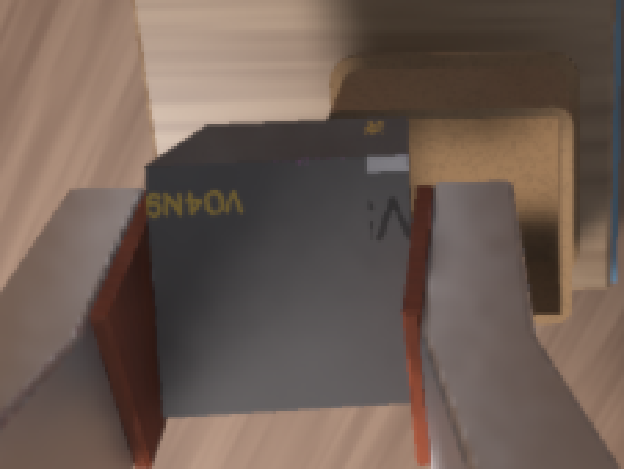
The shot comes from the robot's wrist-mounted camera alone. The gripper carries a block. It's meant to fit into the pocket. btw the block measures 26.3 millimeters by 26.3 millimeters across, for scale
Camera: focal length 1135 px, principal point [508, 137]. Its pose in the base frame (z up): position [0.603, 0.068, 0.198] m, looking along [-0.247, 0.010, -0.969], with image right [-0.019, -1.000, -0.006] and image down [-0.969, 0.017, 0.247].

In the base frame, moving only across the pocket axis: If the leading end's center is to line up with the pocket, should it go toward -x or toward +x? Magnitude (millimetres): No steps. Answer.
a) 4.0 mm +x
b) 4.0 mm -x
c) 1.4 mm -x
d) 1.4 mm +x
b

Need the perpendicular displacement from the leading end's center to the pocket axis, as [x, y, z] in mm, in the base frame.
[-4.0, -18.1, -0.5]

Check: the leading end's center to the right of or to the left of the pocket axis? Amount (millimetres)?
18.5 mm left

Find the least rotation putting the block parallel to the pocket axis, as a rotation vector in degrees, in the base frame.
[-6, -14, -1]

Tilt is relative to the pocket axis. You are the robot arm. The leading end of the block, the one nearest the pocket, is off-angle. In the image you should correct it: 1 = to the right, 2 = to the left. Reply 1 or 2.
1

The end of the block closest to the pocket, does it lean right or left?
It leans left.

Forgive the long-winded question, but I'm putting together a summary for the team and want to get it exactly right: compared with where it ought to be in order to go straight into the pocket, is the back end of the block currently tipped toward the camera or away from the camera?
Toward

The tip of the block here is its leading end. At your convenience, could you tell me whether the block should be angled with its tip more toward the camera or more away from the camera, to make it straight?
Toward

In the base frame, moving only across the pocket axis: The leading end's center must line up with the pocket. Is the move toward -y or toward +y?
-y

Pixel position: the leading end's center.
[313, 217]

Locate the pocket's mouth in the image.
[452, 221]

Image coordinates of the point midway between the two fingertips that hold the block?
[301, 261]

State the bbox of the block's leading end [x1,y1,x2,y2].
[206, 116, 415, 318]

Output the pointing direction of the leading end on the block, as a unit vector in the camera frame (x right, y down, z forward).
[-0.09, -0.13, 0.99]

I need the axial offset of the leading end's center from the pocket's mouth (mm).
6.6

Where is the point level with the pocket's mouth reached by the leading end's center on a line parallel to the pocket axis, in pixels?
[320, 197]

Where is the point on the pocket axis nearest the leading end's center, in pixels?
[449, 242]

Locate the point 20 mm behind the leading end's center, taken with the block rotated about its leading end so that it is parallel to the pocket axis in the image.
[285, 292]
